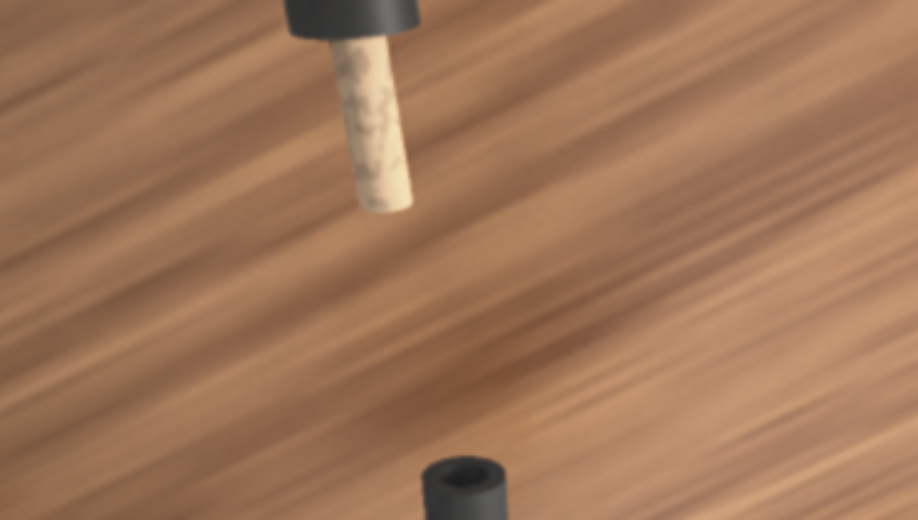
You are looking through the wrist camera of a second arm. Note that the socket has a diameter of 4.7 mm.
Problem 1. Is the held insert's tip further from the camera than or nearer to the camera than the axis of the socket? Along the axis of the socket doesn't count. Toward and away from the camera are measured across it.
further
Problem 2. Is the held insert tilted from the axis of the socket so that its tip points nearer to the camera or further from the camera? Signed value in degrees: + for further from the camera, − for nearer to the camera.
-1.9
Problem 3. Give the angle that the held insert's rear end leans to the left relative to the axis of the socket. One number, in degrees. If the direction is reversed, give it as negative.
+4.6
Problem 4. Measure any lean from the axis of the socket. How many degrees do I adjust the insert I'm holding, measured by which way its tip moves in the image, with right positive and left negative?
-4.6°
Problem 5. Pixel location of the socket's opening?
(464, 475)
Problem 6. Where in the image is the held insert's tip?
(386, 205)
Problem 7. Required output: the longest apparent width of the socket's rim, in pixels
51 px
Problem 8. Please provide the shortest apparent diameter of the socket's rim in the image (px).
24 px
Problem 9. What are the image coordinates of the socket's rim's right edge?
(489, 473)
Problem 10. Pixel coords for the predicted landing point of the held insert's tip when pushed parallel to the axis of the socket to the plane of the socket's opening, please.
(409, 454)
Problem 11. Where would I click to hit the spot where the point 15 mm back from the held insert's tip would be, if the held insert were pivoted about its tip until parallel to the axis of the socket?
(369, 20)
